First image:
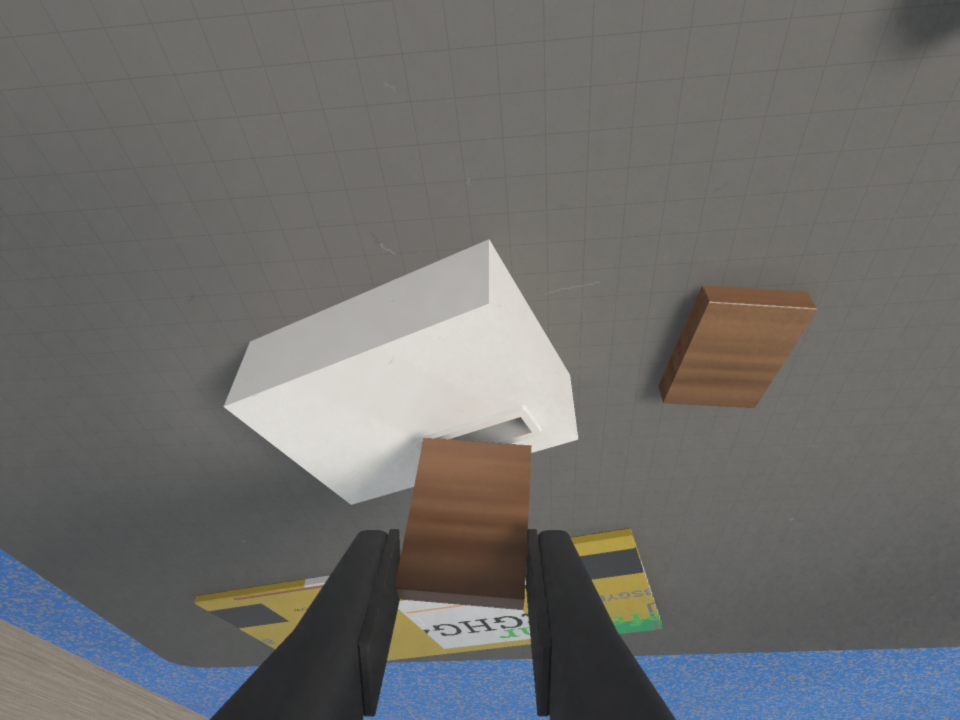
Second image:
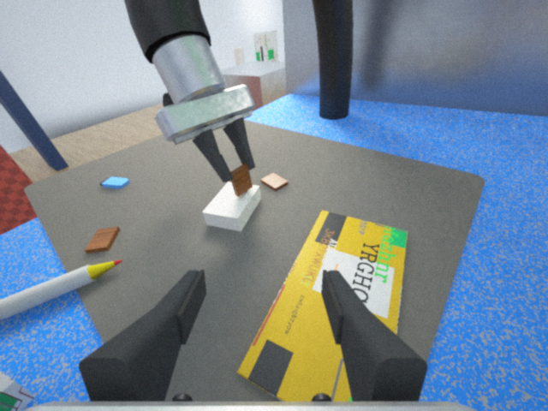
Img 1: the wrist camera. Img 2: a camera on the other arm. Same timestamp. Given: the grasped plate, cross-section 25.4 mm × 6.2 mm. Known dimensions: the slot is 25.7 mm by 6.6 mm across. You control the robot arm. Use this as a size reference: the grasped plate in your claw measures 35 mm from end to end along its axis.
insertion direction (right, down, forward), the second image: [0.08, 0.78, 0.63]
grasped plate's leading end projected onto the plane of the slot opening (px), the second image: (244, 192)
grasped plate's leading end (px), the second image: (244, 191)
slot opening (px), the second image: (244, 192)
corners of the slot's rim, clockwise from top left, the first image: (424, 446), (520, 416), (532, 432), (438, 460)
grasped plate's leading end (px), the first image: (477, 448)
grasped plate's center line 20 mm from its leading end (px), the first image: (468, 526)
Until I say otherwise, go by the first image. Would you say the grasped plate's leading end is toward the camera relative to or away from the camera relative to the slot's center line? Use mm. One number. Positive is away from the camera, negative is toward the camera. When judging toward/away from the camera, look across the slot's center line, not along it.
0.1
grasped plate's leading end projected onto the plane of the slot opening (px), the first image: (477, 439)
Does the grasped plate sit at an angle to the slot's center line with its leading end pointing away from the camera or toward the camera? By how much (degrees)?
3° toward
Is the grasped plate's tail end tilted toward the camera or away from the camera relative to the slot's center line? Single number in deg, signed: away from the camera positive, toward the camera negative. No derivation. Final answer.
3
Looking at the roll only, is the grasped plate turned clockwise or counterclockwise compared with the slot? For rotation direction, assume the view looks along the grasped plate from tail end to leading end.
clockwise
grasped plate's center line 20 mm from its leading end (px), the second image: (240, 179)
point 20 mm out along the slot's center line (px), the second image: (241, 179)
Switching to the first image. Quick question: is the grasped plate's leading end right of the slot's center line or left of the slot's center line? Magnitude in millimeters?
0.0 mm
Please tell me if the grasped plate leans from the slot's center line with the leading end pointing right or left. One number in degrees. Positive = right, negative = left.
5
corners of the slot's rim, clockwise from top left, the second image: (246, 186), (250, 187), (242, 198), (237, 198)
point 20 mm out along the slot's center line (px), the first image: (476, 514)
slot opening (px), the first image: (477, 439)
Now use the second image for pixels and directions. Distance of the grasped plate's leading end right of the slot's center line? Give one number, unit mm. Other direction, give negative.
0.1
